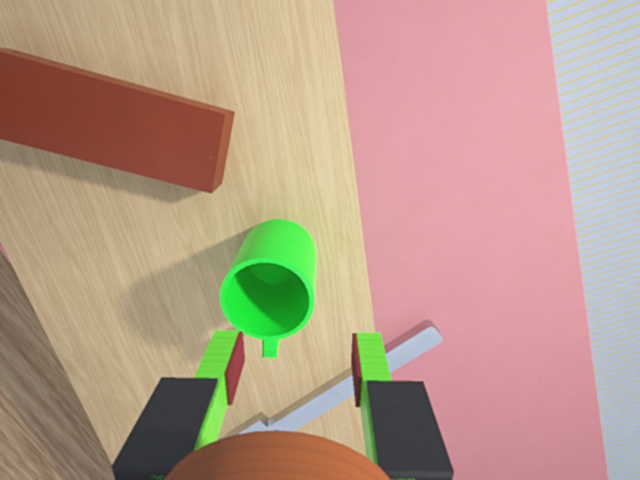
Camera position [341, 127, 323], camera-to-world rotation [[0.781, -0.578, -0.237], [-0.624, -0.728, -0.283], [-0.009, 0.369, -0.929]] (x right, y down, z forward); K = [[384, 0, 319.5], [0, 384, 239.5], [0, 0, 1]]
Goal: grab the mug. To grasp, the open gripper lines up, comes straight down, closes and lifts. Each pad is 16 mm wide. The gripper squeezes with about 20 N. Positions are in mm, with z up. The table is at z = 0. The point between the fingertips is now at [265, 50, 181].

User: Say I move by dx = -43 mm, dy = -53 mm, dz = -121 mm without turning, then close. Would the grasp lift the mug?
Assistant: No

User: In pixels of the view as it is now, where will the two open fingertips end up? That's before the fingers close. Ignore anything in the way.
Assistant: [279, 321] and [338, 322]

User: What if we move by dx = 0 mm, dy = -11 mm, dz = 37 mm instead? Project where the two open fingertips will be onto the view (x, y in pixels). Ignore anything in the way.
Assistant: [245, 426] and [376, 428]

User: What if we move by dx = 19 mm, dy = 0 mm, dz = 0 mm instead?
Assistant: [276, 323] and [386, 324]

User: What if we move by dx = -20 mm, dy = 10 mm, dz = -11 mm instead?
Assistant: [204, 339] and [303, 340]

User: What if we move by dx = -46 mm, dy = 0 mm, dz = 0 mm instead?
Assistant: [173, 394] and [274, 396]
